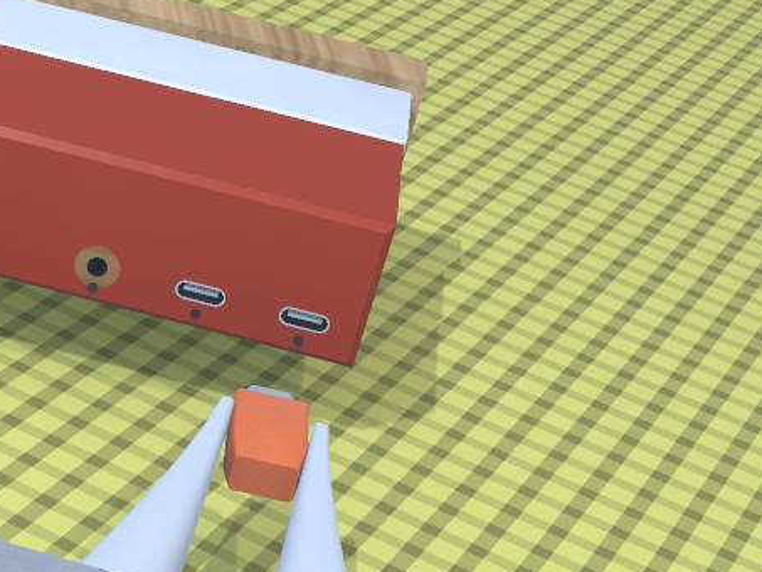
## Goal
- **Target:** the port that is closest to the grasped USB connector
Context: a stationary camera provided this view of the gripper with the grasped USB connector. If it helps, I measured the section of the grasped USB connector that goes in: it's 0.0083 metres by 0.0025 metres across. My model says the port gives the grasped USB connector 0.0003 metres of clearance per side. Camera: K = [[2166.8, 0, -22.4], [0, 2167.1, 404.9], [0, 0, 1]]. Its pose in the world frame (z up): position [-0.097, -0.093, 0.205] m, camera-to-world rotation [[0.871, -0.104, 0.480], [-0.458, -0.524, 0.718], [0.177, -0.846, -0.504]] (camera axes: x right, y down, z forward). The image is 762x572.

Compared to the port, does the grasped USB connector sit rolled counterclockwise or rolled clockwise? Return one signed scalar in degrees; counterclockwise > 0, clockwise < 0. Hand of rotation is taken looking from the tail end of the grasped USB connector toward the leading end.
+1
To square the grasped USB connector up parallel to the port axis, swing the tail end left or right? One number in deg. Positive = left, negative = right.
+3
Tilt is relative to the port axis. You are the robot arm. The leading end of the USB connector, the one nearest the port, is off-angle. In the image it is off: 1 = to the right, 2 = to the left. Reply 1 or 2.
2
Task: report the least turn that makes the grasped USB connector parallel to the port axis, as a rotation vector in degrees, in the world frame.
[0, 0, -3]
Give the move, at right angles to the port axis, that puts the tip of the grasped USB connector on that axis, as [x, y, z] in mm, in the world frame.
[2.9, -2.4, 0.5]
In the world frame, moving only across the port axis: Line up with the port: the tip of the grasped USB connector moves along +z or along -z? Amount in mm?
+z, 1 mm
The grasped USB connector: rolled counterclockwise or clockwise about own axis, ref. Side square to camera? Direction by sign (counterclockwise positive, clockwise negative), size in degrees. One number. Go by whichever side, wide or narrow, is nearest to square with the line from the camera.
-10
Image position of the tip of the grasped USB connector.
[269, 394]
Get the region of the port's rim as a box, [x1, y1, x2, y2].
[281, 309, 327, 331]
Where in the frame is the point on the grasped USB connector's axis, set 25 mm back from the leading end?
[264, 465]
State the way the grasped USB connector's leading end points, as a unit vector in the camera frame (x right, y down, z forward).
[0.15, -0.48, 0.86]
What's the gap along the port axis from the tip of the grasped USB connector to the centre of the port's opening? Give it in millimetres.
31 mm
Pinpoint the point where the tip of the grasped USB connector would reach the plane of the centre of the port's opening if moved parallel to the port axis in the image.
[284, 317]
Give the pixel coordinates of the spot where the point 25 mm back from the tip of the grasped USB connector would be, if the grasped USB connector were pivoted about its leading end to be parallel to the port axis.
[256, 464]
